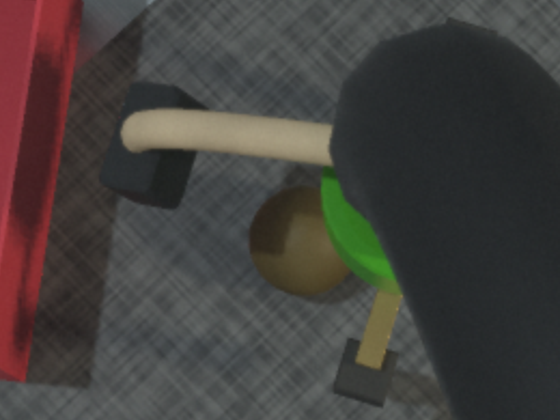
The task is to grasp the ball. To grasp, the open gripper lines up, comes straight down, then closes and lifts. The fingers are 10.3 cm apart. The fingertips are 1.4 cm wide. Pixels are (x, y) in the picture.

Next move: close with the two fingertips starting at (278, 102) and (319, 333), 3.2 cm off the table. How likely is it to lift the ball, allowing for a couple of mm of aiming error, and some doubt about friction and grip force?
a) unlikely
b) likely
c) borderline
c
